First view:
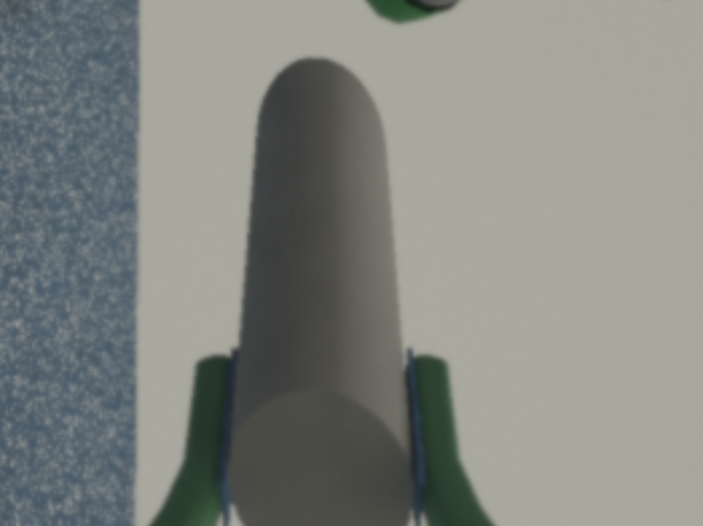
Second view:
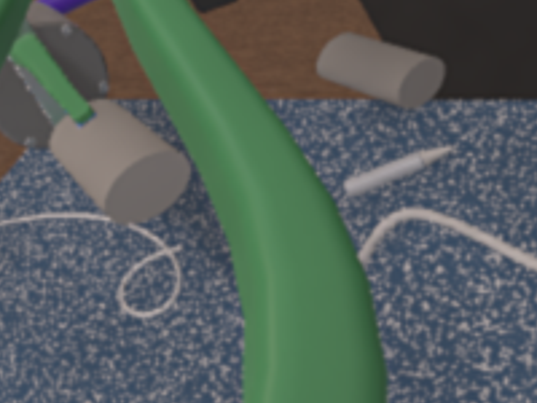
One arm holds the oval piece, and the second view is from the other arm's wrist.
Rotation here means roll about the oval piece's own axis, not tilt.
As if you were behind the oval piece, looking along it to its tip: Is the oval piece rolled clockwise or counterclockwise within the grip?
Counterclockwise
